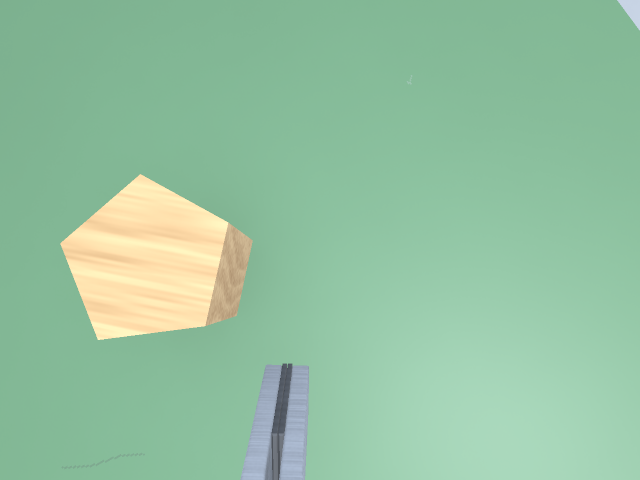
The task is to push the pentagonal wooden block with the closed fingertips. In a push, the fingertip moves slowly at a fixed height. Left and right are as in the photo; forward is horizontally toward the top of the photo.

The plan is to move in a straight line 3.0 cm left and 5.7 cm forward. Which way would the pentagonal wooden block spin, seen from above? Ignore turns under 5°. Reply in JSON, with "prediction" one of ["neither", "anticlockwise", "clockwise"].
{"prediction": "anticlockwise"}
